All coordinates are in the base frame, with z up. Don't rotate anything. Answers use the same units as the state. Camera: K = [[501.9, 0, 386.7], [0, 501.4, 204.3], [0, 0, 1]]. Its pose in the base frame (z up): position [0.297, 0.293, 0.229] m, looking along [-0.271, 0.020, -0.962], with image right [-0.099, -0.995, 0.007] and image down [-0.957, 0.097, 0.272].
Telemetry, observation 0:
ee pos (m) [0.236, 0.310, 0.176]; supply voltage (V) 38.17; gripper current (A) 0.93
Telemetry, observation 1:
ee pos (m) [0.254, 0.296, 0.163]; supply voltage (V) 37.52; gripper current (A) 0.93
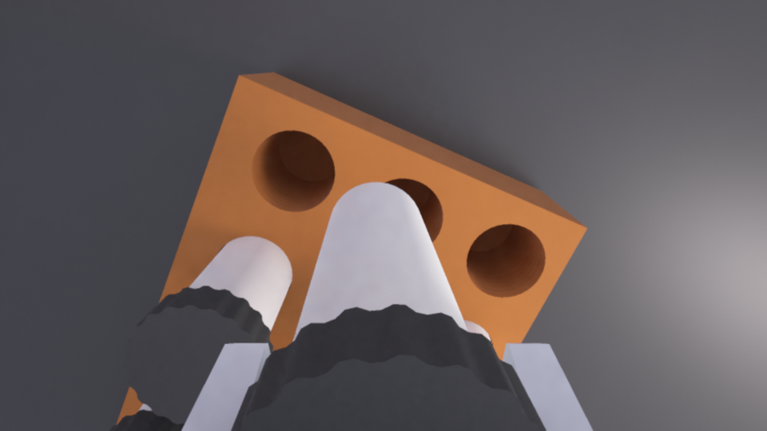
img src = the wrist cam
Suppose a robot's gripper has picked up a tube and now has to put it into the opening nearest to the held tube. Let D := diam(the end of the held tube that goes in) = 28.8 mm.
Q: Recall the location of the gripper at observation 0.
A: [0.236, 0.310, 0.176]
